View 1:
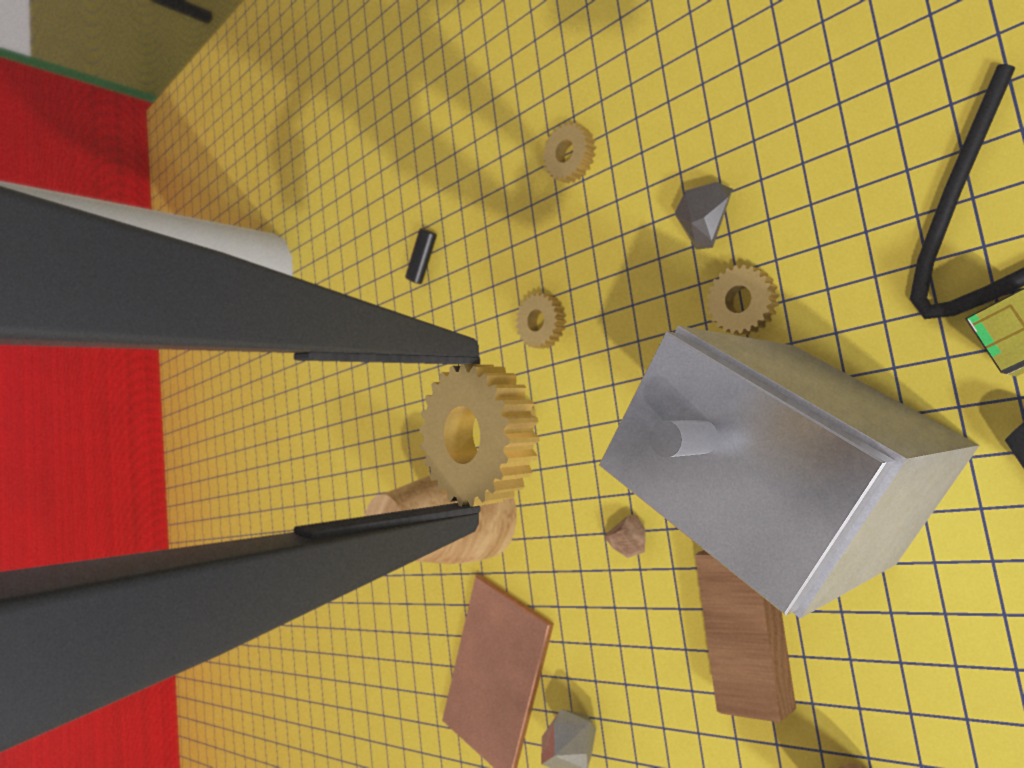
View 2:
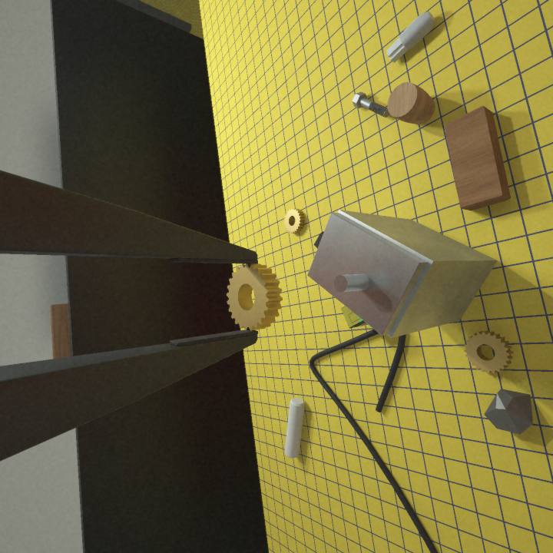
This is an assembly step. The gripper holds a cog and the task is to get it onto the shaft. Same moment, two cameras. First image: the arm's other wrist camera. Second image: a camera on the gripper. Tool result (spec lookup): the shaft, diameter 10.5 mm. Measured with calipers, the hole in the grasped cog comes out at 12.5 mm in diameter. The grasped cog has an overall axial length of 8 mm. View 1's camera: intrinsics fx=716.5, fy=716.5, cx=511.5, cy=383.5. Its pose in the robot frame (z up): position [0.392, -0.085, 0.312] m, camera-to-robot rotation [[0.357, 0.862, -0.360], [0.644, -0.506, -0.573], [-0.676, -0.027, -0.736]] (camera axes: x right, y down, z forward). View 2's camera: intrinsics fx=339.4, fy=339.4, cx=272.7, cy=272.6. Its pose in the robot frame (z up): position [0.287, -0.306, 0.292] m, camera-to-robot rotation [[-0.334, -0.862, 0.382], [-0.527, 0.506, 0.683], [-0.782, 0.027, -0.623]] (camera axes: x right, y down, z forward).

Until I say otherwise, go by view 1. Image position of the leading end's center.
[490, 433]

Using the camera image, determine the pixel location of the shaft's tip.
[665, 438]

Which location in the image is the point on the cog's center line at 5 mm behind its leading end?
[473, 434]

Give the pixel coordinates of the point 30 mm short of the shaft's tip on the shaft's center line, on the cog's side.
[604, 442]

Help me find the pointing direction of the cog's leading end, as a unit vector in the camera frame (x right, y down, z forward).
[0.73, 0.00, 0.68]

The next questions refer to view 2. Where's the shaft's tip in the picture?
[340, 283]

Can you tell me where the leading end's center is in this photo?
[259, 296]

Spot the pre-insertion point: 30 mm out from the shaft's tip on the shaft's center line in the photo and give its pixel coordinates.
[305, 286]

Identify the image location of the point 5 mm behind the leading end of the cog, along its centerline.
[251, 296]

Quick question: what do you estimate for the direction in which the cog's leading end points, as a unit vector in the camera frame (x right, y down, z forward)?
[0.73, 0.00, 0.68]

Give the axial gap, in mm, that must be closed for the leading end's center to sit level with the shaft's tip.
65.6 mm

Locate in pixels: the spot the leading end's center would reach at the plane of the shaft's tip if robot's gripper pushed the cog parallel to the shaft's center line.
[348, 288]

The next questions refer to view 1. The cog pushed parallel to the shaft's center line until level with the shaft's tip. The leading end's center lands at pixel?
[647, 427]

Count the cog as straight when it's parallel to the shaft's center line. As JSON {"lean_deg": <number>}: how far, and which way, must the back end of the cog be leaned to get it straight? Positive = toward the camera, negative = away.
{"lean_deg": 5}

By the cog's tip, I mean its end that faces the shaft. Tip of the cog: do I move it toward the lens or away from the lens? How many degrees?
Away from the lens, 5°

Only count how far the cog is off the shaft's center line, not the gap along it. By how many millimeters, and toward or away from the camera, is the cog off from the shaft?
5.6 mm away from the camera.

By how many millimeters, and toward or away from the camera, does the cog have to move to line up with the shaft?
5.6 mm toward the camera.

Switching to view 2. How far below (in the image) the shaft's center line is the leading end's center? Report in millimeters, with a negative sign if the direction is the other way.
3.4

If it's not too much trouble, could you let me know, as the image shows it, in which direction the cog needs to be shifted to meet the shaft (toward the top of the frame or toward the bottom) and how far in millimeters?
Toward the top of the frame, 3.4 mm

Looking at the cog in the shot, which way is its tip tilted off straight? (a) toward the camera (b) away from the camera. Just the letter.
b

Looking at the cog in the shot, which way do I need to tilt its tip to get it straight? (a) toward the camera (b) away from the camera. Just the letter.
a
